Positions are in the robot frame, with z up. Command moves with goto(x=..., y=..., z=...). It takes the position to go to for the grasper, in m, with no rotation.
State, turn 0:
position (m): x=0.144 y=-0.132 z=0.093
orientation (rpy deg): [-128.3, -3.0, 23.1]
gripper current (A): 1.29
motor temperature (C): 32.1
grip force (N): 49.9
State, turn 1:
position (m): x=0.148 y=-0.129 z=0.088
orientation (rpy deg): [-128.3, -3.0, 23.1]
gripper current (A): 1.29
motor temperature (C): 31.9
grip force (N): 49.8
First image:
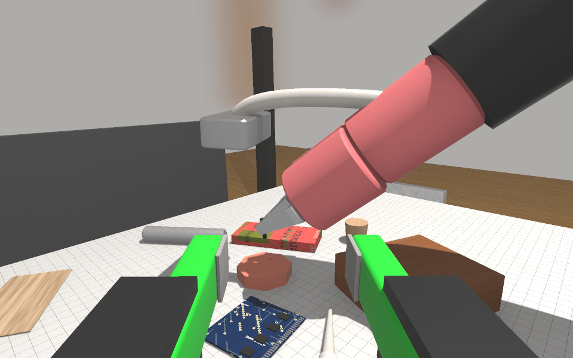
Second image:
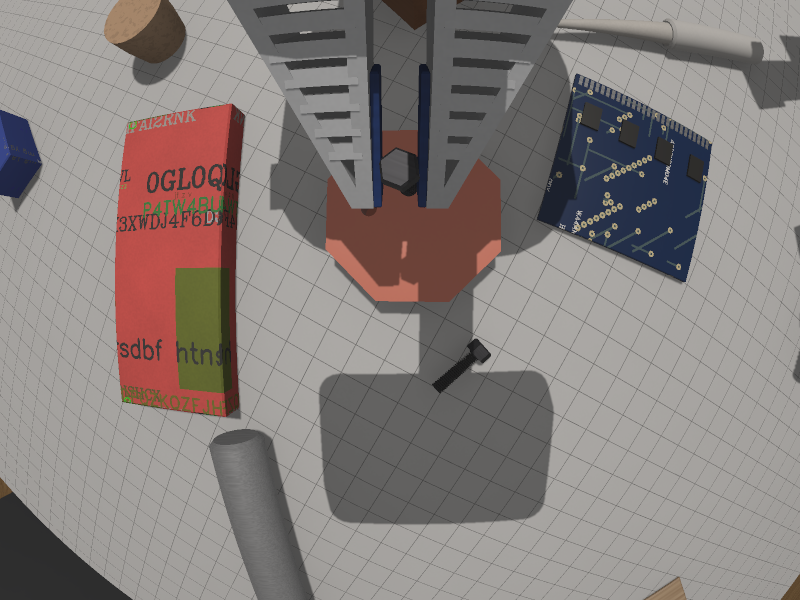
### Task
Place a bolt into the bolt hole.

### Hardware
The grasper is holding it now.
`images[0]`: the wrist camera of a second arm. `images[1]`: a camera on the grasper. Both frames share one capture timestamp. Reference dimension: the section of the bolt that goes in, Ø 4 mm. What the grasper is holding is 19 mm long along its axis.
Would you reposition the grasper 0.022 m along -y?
goto(x=0.148, y=-0.151, z=0.088)
